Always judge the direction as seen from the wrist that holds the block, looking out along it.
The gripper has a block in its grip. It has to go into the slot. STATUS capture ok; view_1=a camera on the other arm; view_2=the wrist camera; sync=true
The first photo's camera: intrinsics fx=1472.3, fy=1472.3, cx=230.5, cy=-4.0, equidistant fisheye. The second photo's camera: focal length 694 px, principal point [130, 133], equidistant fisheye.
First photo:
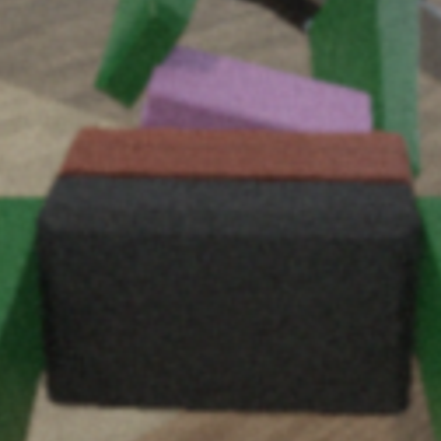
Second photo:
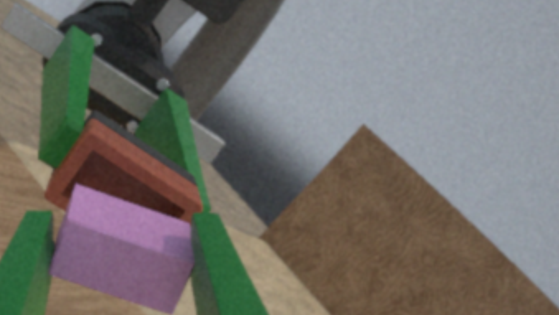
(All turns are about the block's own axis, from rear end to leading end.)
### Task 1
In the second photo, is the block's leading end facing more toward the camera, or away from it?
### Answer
away
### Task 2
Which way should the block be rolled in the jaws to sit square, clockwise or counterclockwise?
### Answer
counterclockwise
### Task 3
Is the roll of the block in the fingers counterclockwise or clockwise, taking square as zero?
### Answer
clockwise
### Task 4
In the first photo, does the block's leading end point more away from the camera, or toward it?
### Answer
toward
